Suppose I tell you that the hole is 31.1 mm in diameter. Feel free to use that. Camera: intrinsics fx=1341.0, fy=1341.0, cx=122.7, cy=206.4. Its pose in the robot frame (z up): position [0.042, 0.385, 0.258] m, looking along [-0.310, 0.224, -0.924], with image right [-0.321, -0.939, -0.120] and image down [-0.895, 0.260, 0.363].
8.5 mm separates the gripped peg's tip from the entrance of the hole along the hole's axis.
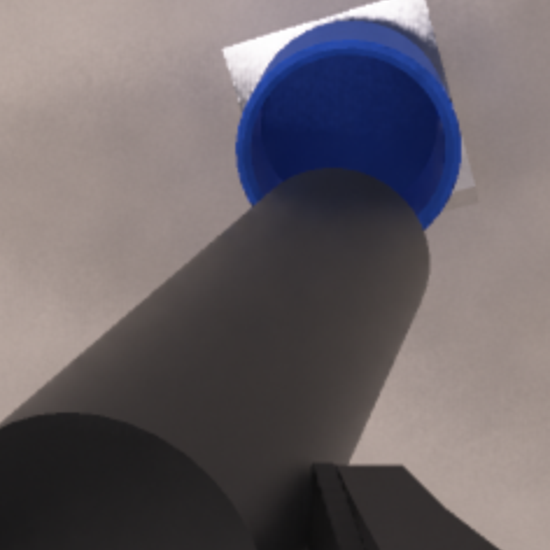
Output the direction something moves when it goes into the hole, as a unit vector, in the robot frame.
[-0.15, 0.00, -0.99]
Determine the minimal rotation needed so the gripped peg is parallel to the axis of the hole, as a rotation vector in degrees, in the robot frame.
[9, -3, -1]
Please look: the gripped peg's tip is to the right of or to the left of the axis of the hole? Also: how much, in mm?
1.3 mm left
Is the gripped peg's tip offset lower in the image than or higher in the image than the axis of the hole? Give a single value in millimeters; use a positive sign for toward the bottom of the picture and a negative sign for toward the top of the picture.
15.8
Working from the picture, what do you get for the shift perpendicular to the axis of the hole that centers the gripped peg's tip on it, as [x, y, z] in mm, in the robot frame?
[14.5, -6.0, -2.3]
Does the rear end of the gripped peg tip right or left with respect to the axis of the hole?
Left
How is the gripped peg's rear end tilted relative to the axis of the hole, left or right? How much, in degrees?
9° left
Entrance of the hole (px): [347, 152]
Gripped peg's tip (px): [334, 260]
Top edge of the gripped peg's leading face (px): [337, 168]
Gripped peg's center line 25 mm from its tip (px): [302, 302]
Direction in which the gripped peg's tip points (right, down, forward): [0.33, -0.20, 0.92]
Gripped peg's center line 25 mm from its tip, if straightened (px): [331, 306]
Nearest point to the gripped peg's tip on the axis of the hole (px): [346, 161]
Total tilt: 9°
